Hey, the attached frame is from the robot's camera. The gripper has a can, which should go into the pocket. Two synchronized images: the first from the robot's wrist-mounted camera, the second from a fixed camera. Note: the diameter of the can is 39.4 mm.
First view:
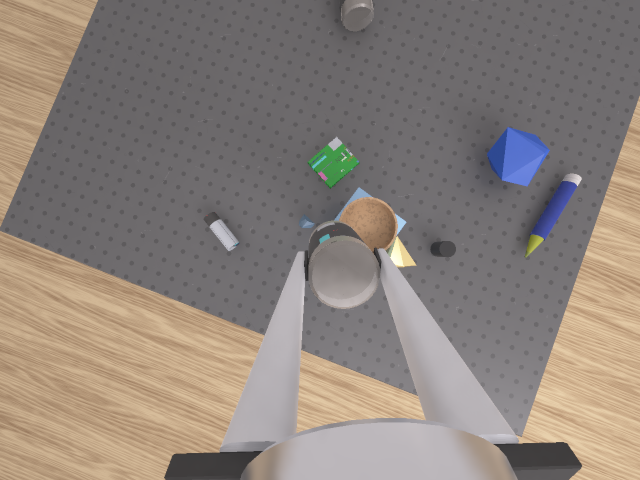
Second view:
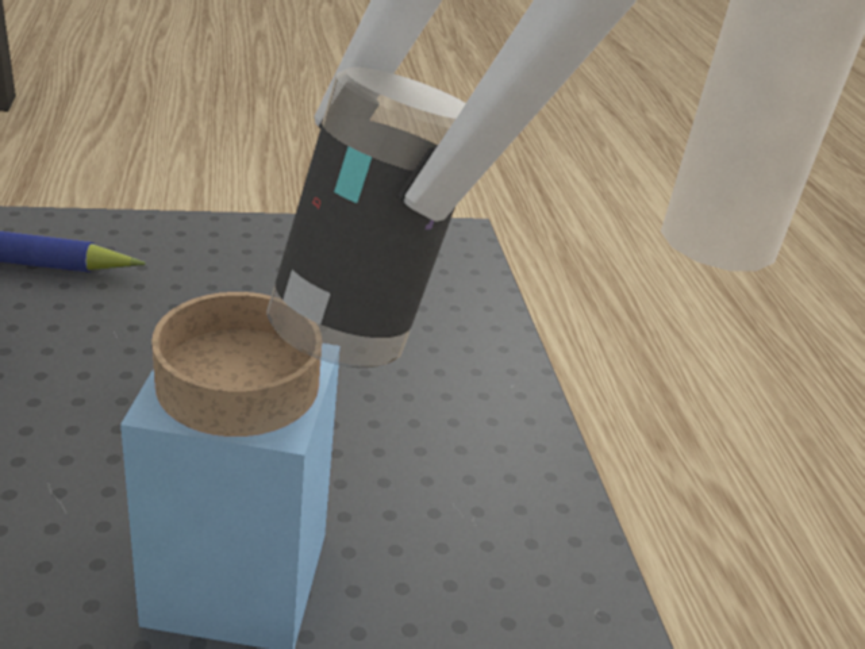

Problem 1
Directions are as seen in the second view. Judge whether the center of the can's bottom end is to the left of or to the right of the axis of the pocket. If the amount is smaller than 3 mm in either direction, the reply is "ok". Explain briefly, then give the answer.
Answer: Leading end at x=334, y=334, pocket at x=238, y=338
Gap along the axis ≈ 18.0 mm
Pushed straight in, it lands at x=330, y=384
Its miss has a component of 93.4 px right
Scale that way ≈ 3.4 px/mm
Offset = 93.4 / 3.4 = 27.5 mm
Final answer: Right
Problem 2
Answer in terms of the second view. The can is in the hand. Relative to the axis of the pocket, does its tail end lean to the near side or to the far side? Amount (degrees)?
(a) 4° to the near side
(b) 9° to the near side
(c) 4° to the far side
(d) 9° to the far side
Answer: d
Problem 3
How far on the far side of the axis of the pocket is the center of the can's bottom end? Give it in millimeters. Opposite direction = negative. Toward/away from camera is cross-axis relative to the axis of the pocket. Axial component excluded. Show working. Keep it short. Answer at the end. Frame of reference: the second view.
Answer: Leading end at x=334, y=334, pocket at x=238, y=338
Gap along the axis ≈ 18.0 mm
Pushed straight in, it lands at x=330, y=384
Its miss has a component of 43.2 px to the near side
Scale that way ≈ 2.06 px/mm
Offset = 43.2 / 2.06 = 21.0 mm
Final answer: -21.0
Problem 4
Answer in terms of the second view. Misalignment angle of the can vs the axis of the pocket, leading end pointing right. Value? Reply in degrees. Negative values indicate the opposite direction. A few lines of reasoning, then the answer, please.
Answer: Leading end at x=334, y=334
50 mm back along its center line: x=388, y=168
If it were straight, that would be at x=346, y=172
The difference has a component of 44.6 px right
At about 3.93 px/mm, that's 44.6 / 3.93 = 11.3 mm
Its tail end leans asin(11.3 / 50) = 13° that way, so its leading end points left
Final answer: -13
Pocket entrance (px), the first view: x=368, y=226
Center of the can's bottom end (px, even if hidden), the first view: x=333, y=244
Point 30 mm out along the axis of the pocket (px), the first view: x=375, y=222
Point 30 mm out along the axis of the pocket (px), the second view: x=238, y=253
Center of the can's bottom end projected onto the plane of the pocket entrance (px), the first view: x=332, y=245
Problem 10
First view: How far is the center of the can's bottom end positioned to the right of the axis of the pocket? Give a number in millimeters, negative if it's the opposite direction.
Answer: -30.4
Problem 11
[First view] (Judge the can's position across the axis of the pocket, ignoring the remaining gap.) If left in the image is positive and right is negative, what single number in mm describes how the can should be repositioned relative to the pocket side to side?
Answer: -30.4 mm
